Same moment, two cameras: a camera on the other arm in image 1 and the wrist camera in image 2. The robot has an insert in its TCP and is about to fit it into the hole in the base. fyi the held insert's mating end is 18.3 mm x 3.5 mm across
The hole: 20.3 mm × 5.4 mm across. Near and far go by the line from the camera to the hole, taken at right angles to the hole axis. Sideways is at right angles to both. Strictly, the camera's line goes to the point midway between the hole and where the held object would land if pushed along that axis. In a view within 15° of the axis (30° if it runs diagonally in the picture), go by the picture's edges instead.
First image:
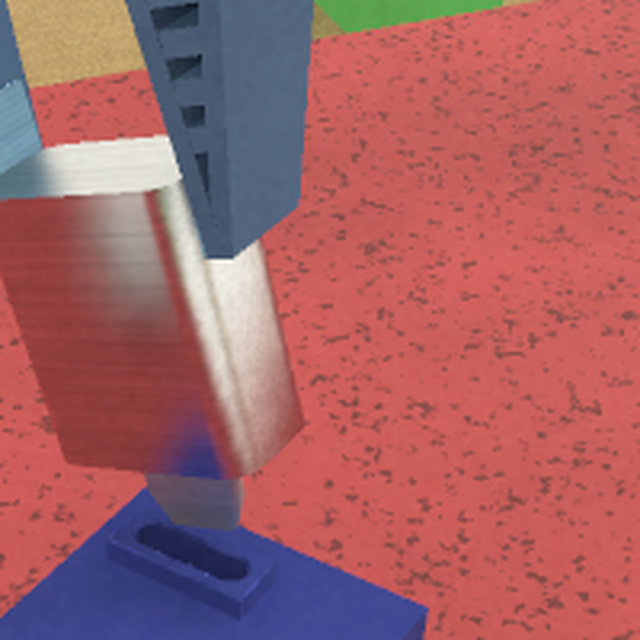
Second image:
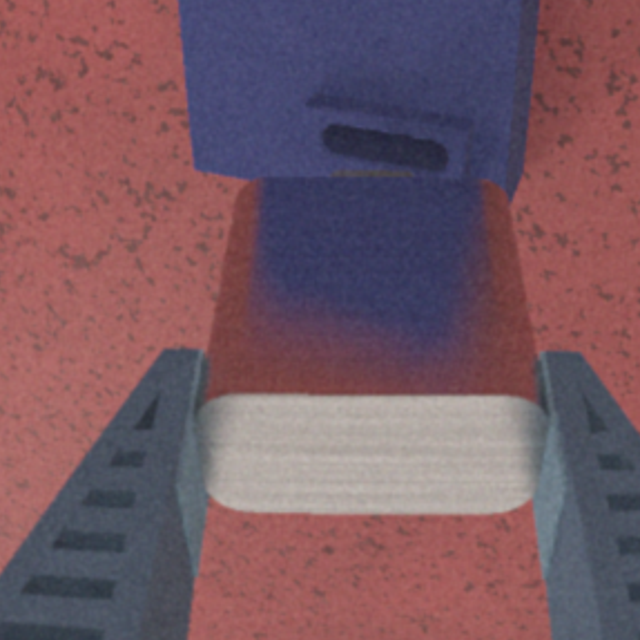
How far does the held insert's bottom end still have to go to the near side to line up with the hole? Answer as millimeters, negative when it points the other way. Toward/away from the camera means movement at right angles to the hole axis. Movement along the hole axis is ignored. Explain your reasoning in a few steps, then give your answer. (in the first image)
The first image: tip at (205, 523), hole at (191, 550)
The second image: tip at (371, 177), hole at (383, 149)
Let g be the gap along the axis, d the offset away from the first image's camera, and s the offset to the right in the first image
s ≈ 2.2 mm
In the first image it looks 4.1 mm out along the axis: 0.76 g + 0.65 d = 4.1
In the second image it looks 0.8 mm across the axis (right is positive): 0.87 d - 0.49 s = 0.8
Solving: g = 3.5 mm, d = 2.2 mm
Final answer: +2.2

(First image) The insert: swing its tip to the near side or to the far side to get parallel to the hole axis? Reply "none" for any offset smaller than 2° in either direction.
far side

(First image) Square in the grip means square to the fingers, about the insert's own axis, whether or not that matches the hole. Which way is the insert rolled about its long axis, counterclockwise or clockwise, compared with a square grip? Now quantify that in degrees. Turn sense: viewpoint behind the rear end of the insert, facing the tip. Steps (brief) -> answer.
Across its tip, its midline runs from (174, 519) to (237, 527)
Square in the fingers, that would run from (174, 519) to (237, 527)
So it's rolled about 0°
Final answer: 0°

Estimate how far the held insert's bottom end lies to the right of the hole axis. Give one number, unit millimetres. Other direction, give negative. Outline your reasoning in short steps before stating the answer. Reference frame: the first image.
Tip at (205, 523), hole at (191, 550)
Gap along the axis ≈ 3.6 mm
Pushed straight in, it lands at (205, 541)
Its miss has a component of 13.9 px right
Scale that way ≈ 6.32 px/mm
Offset = 13.9 / 6.32 = 2.2 mm
Final answer: +2.2
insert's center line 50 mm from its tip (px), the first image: (113, 211)
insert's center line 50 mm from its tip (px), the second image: (371, 418)
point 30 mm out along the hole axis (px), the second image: (312, 262)
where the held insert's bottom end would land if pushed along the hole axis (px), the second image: (379, 165)

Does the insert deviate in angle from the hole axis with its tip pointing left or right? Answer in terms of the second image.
left

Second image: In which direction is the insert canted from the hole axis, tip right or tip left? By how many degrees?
left, 16°
